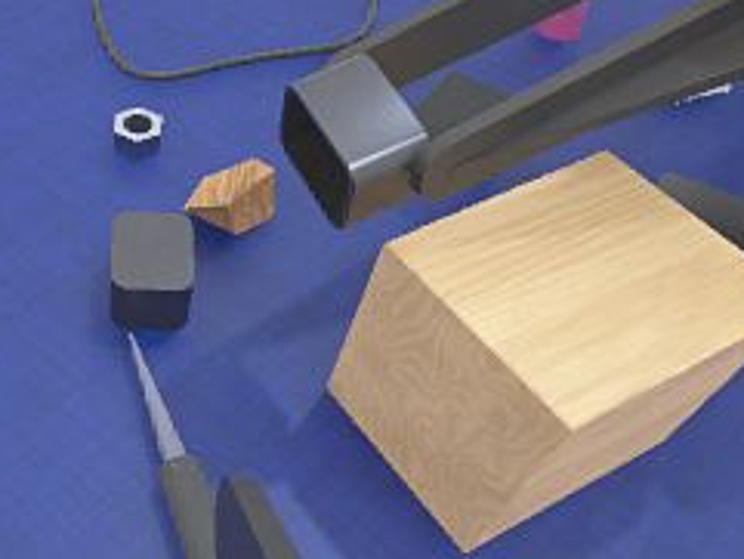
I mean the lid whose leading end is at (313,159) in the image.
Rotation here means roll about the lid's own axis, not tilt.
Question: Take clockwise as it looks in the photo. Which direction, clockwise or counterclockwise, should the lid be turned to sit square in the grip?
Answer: counterclockwise

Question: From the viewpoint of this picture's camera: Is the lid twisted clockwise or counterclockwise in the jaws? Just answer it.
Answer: clockwise

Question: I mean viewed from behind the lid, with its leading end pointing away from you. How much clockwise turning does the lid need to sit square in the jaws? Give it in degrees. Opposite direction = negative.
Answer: 16

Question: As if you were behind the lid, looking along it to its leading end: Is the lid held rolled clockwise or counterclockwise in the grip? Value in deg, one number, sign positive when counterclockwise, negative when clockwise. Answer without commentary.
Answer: 16
